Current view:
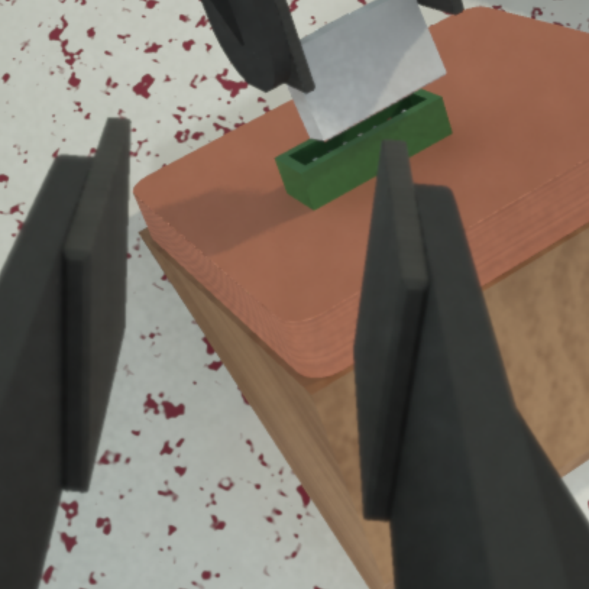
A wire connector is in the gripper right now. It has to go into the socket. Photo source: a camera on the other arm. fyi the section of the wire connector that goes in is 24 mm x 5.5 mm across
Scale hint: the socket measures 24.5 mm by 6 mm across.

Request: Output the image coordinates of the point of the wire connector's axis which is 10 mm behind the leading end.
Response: [355, 51]
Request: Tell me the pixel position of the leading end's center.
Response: [379, 107]
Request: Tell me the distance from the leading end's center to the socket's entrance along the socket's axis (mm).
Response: 4
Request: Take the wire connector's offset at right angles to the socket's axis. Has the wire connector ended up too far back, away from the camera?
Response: No
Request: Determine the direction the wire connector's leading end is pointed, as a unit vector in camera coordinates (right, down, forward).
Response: [0.42, 0.89, 0.20]
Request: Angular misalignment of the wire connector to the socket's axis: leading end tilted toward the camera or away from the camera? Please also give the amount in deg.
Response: 11.2 deg toward
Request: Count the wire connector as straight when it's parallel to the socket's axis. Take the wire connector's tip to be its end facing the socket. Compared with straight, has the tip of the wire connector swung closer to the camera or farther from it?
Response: closer
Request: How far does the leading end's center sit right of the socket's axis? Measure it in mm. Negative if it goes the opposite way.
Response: 4
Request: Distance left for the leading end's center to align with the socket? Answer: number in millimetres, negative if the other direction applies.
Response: 4
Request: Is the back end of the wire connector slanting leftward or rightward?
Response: It slants leftward.
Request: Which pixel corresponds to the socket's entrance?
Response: [357, 127]
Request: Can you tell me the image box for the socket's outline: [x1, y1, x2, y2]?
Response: [287, 91, 427, 165]
